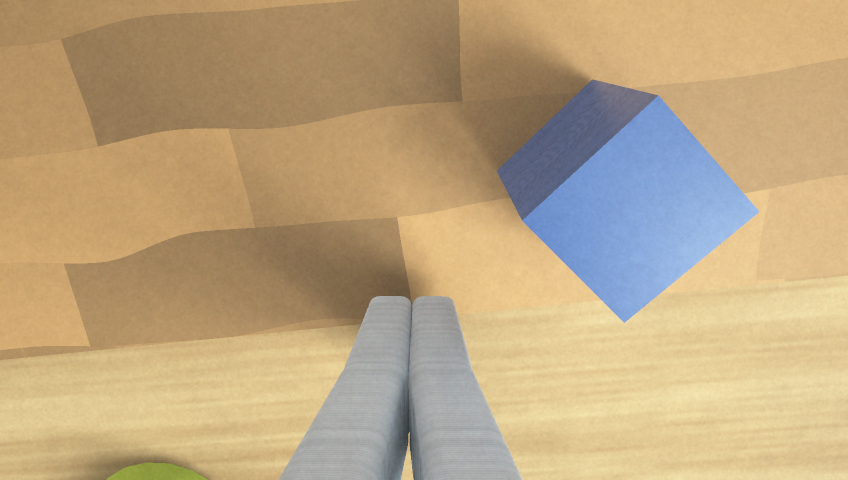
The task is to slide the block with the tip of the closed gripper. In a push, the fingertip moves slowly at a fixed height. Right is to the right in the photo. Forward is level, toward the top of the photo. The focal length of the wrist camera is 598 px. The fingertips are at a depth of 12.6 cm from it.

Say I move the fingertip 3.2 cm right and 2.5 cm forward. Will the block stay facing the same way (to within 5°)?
No
